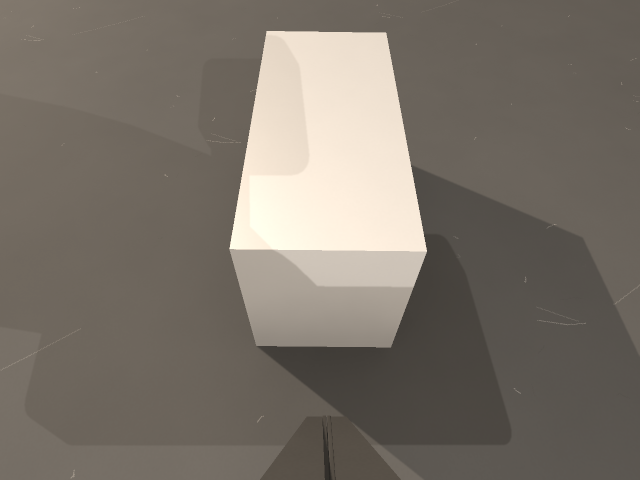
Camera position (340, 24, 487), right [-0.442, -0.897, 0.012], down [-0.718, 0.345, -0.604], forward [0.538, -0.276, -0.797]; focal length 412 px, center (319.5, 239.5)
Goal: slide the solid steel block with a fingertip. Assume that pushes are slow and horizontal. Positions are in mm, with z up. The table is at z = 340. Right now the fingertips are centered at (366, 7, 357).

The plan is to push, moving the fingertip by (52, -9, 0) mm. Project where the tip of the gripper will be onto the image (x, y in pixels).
(285, 276)

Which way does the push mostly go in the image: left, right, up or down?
up

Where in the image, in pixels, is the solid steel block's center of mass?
(325, 180)

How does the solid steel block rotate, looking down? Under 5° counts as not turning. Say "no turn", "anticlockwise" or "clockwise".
clockwise
